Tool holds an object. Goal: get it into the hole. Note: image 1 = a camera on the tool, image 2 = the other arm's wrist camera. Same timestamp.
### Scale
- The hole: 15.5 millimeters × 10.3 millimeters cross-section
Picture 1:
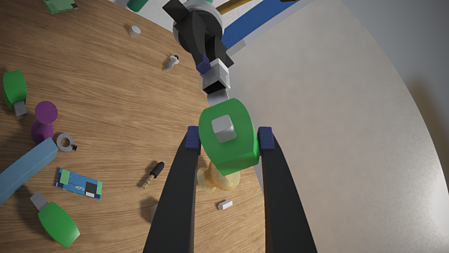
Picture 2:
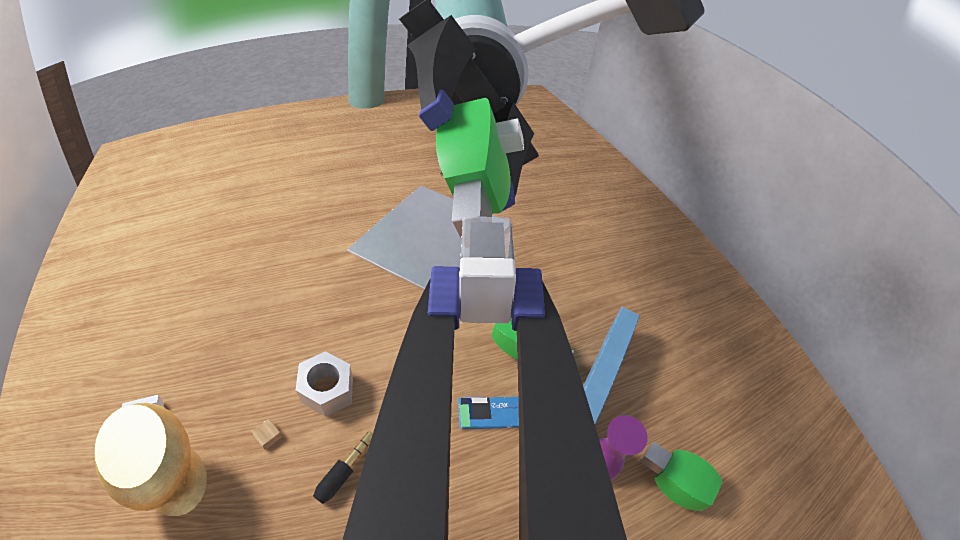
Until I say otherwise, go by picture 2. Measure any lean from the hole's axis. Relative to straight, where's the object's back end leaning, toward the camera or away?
It's leaning toward the camera.
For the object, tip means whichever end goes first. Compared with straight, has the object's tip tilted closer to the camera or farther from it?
Farther from the camera.
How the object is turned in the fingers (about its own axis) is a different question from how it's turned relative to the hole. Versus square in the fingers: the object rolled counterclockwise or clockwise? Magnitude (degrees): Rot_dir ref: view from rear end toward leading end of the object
Counterclockwise, 19°
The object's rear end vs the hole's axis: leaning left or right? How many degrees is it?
0°
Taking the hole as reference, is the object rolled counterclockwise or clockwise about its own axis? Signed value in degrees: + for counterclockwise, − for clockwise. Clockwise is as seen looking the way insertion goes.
-17
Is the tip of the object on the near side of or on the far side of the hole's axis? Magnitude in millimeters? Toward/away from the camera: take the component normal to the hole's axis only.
Far side, 0.2 mm
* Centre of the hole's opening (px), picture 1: [214, 88]
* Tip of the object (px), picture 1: [217, 96]
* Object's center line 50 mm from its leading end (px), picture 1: [232, 146]
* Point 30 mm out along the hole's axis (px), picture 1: [215, 118]
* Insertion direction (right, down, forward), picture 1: [-0.06, -0.78, 0.62]
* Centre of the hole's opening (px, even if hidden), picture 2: [486, 240]
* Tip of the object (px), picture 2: [472, 233]
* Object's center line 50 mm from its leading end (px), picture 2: [475, 140]
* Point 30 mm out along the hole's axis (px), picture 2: [485, 188]
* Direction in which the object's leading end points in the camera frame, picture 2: [-0.02, 0.82, -0.58]
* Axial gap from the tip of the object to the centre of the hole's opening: 4.0 mm
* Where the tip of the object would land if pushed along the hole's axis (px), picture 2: [472, 241]
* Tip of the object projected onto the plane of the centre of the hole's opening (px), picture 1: [217, 92]
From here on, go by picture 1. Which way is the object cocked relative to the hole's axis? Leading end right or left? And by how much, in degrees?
Left, 8°
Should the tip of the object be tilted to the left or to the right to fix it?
The tip should be tilted to the right.
